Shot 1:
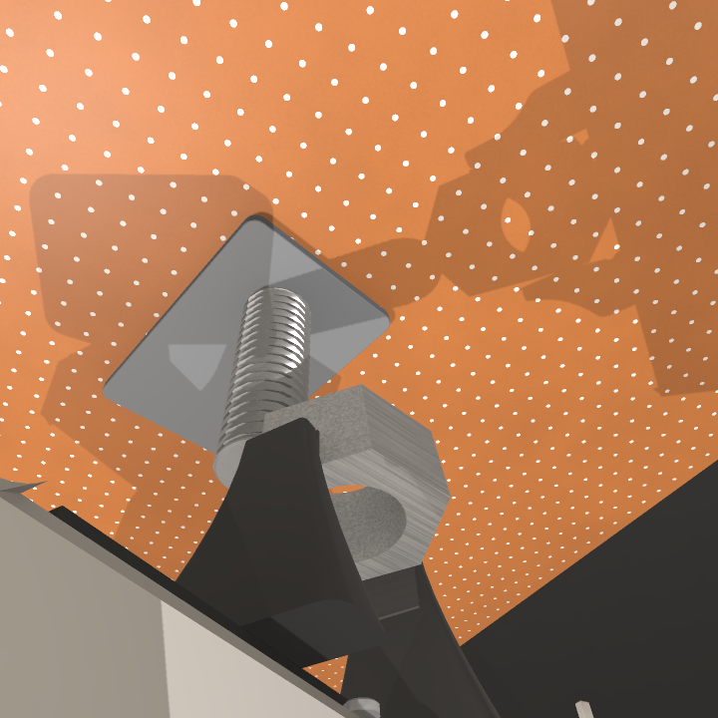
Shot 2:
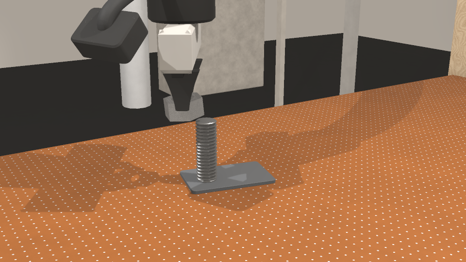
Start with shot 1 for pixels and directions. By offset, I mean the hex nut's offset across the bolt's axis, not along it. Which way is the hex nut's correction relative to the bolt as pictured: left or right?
Left

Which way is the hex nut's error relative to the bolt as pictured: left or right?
Right

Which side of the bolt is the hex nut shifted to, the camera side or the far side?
The camera side, 13 mm.

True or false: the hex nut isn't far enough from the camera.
True

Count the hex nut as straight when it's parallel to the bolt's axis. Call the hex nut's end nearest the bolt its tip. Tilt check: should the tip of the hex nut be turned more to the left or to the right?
right

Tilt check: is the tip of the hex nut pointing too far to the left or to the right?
left

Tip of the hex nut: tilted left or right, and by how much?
Left by 3°

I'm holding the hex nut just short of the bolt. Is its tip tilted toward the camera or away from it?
Away from the camera.

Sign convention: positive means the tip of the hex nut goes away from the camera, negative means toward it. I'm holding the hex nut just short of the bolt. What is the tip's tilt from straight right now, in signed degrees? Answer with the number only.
5

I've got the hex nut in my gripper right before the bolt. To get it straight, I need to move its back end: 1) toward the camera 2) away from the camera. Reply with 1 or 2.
2
